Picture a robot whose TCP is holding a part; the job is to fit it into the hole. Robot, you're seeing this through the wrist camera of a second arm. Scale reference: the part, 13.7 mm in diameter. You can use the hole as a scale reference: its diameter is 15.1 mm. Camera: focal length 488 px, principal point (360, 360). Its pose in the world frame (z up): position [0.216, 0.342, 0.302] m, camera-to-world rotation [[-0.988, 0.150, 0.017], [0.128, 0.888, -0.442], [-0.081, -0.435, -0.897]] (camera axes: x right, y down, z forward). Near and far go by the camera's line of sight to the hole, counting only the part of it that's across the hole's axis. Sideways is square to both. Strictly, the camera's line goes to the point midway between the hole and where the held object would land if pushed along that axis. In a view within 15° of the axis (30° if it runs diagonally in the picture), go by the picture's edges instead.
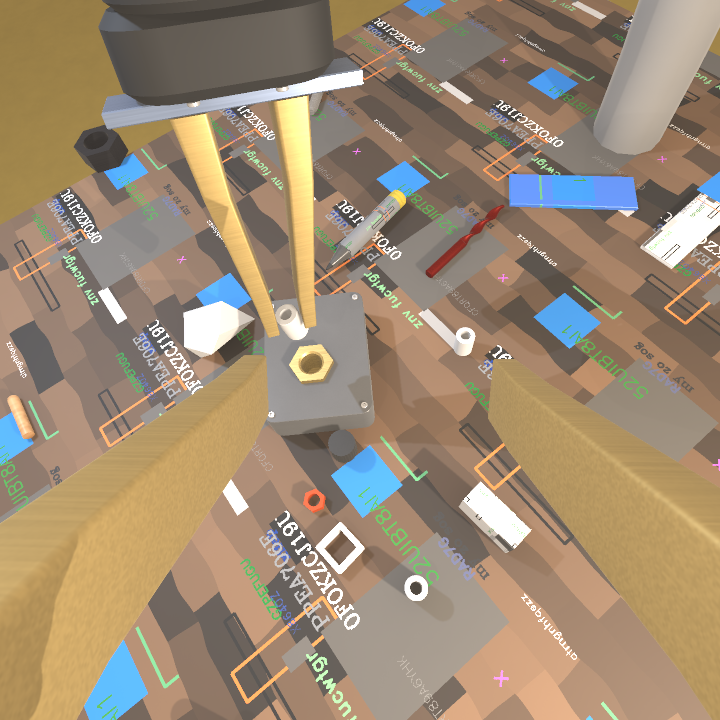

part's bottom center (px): (297, 329)
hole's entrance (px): (311, 362)
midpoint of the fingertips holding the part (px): (289, 321)
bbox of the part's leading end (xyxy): [286, 319, 308, 340]
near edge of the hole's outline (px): (314, 371)
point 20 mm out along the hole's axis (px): (305, 349)
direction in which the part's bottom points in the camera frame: [0.23, 0.39, 0.89]
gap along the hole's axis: 45.9 mm
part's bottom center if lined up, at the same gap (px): (297, 329)
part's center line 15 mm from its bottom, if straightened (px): (292, 316)
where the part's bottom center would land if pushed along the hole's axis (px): (310, 362)
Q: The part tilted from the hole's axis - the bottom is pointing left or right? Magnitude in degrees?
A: right, 9 degrees
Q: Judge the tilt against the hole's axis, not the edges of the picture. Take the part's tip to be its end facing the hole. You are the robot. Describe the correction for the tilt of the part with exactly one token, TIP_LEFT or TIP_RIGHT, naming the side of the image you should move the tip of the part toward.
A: TIP_LEFT
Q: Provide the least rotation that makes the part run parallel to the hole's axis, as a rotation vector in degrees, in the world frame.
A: [1, -9, 0]
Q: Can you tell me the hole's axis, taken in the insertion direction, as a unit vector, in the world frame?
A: [0.00, 0.00, -1.00]
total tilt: 9 degrees
